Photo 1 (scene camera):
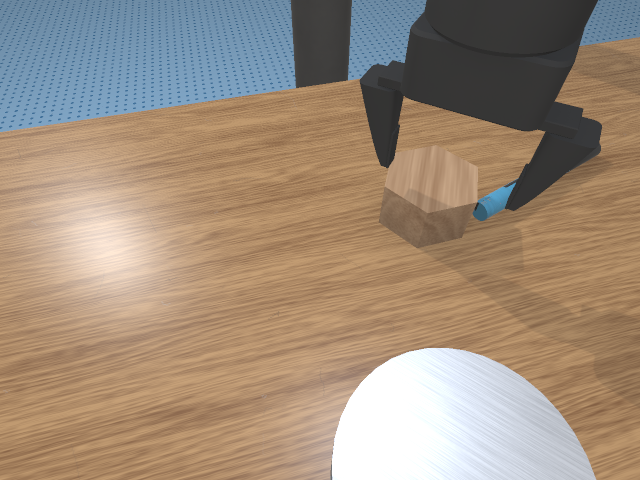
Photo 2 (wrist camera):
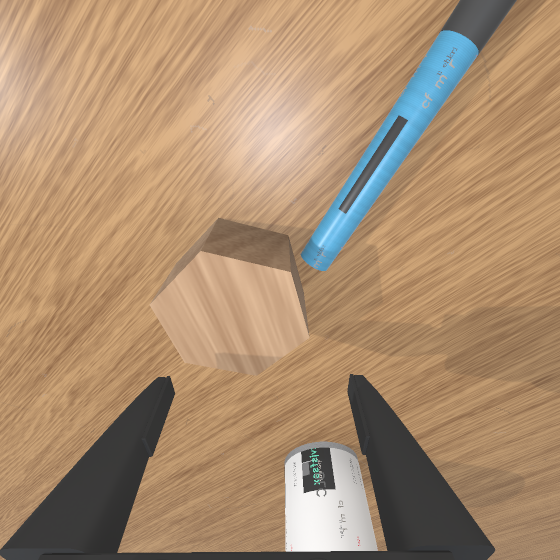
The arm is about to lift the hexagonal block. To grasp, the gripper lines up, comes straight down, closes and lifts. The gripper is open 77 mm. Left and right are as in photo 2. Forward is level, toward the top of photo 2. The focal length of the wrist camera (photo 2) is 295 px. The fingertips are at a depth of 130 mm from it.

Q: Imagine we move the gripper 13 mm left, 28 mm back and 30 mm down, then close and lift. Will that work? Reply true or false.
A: false
